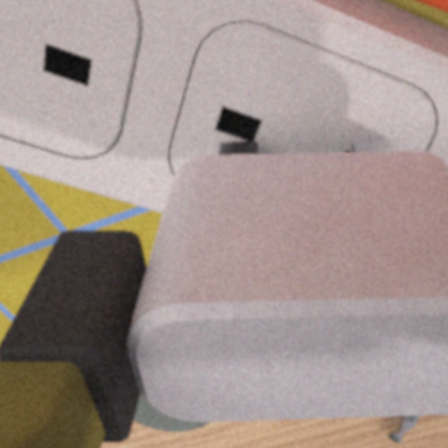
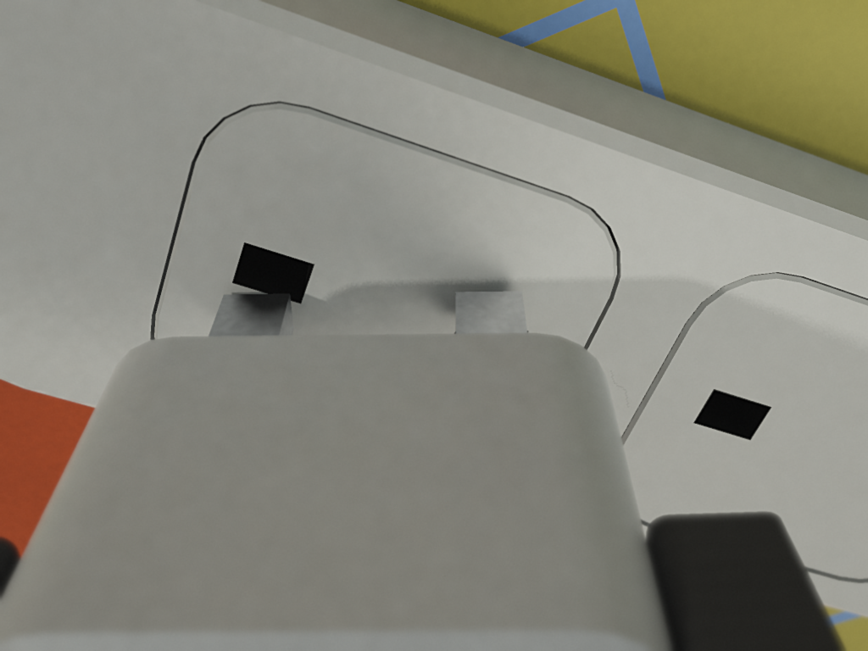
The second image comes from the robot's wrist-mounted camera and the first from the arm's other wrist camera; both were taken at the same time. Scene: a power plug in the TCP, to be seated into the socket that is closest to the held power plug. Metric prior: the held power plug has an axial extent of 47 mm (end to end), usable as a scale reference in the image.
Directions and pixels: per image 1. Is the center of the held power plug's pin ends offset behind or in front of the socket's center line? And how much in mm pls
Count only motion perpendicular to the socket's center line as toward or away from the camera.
0 mm
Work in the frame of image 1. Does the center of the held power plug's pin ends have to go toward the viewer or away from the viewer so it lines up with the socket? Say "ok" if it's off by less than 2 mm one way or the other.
ok
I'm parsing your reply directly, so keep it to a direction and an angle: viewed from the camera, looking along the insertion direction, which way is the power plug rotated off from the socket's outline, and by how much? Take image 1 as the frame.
counterclockwise 21°
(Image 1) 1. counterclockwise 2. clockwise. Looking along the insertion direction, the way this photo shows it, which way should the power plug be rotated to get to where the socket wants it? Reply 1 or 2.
2
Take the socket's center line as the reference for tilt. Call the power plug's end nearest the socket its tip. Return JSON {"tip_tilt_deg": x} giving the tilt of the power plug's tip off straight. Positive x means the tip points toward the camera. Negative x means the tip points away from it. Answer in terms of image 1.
{"tip_tilt_deg": -3}
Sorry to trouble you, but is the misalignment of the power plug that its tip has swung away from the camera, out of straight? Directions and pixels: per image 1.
Yes
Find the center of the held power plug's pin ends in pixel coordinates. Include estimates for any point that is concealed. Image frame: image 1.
(304, 150)
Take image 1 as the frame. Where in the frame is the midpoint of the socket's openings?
(299, 146)
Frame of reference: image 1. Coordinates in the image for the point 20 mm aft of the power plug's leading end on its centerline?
(313, 215)
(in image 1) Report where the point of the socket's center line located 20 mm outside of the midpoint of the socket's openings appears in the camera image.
(302, 216)
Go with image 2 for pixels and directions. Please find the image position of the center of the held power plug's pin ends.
(373, 308)
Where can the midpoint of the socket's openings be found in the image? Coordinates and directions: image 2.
(383, 307)
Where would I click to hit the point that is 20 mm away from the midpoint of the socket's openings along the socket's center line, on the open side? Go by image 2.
(378, 428)
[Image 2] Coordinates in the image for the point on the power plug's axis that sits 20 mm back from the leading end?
(358, 439)
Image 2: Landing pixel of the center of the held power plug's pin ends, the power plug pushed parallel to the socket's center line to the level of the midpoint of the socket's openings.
(374, 304)
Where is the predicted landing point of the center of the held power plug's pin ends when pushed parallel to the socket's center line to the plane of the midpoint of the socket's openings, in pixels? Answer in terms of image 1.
(304, 148)
